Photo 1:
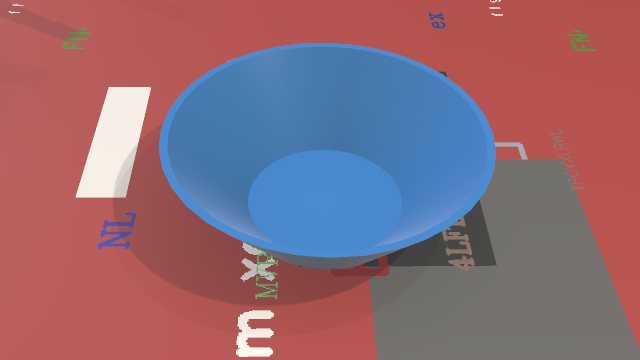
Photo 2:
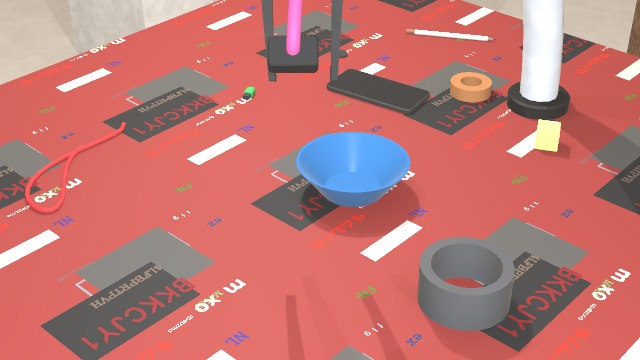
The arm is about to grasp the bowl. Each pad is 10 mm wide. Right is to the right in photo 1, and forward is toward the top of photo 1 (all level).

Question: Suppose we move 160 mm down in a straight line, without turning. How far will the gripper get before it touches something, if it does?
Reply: About 143 mm
